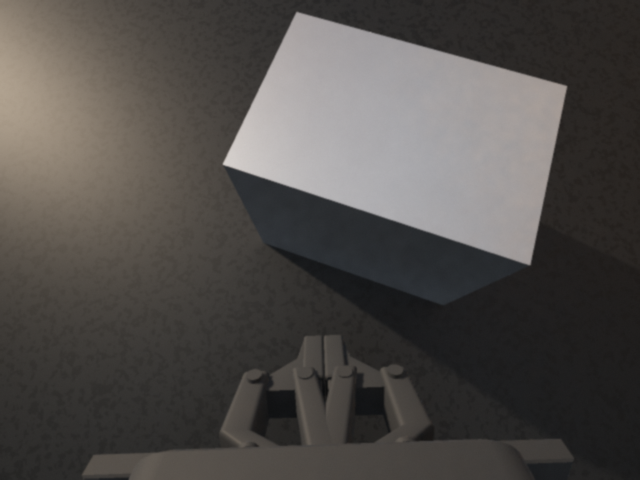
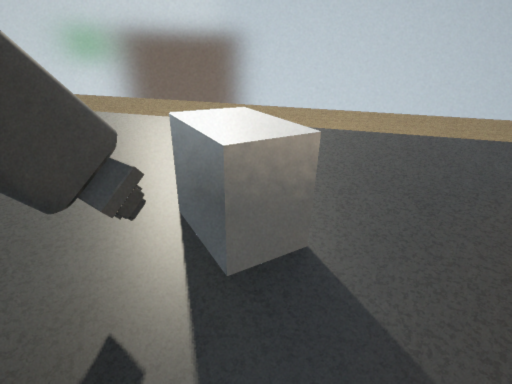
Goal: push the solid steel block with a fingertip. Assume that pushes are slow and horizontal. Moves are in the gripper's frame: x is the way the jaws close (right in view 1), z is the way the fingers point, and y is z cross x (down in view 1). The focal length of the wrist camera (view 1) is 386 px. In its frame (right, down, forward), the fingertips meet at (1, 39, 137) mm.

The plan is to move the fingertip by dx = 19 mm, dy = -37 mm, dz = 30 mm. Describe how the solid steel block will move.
It slides along with almost no turn.

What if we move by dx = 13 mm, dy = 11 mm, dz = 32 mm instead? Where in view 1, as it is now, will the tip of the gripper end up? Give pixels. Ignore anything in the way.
(352, 323)

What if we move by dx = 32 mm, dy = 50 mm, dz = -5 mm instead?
(408, 459)

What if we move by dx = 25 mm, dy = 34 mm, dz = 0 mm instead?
(389, 421)

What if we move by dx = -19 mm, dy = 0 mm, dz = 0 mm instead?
(271, 352)

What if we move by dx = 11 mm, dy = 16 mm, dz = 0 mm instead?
(355, 384)

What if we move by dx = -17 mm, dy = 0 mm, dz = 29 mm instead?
(283, 308)
